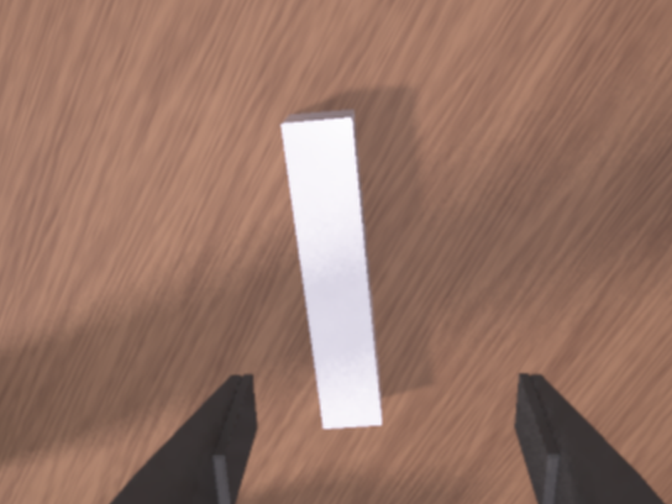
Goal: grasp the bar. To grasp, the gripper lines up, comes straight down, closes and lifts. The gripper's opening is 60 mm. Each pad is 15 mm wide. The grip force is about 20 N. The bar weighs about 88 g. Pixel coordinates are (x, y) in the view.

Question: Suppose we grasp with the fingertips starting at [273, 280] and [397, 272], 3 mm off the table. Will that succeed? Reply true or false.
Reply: true
